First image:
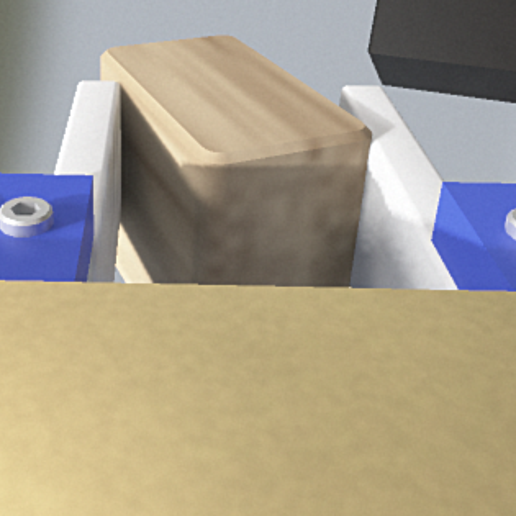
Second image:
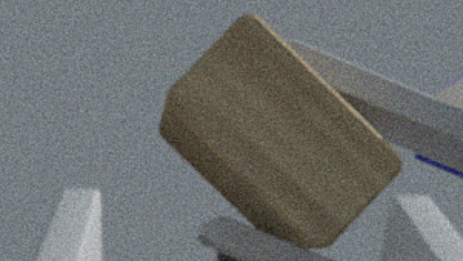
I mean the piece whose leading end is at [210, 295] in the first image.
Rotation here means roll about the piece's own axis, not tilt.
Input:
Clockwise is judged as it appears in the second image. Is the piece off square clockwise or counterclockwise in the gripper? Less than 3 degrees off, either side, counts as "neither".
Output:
clockwise
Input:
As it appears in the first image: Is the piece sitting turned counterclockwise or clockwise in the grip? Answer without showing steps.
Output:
counterclockwise
